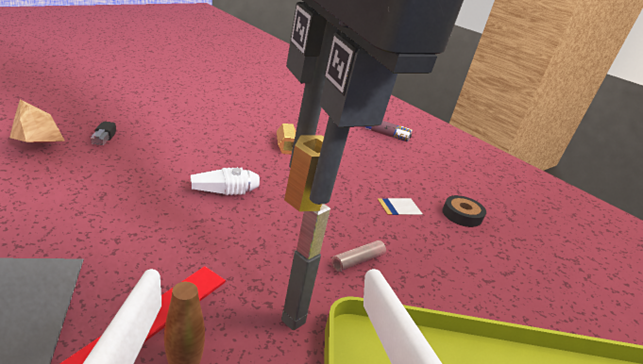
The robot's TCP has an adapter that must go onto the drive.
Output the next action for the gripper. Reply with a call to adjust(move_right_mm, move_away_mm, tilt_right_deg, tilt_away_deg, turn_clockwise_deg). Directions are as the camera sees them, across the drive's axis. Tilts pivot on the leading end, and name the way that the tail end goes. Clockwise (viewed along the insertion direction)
adjust(7.2, -1.5, -2, 3, 1)
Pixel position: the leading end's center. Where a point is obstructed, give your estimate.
(304, 200)
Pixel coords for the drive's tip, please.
(318, 205)
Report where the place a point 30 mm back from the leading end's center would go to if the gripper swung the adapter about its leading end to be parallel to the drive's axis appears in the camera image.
(314, 146)
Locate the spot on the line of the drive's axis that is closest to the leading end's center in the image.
(318, 204)
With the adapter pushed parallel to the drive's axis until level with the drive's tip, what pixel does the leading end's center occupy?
(304, 201)
